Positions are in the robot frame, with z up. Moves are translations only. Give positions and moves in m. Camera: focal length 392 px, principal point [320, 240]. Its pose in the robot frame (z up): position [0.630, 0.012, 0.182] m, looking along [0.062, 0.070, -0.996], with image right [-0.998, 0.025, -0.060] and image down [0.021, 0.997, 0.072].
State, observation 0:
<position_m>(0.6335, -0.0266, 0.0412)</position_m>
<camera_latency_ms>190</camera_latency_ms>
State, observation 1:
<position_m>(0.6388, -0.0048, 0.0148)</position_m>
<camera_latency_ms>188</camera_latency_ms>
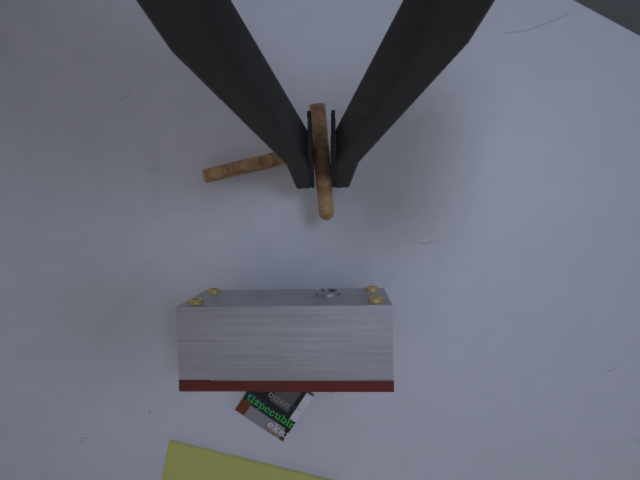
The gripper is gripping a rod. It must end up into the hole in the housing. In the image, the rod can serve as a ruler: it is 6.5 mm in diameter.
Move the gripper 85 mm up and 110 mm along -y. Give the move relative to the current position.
(0.0000, -0.1100, 0.0850)
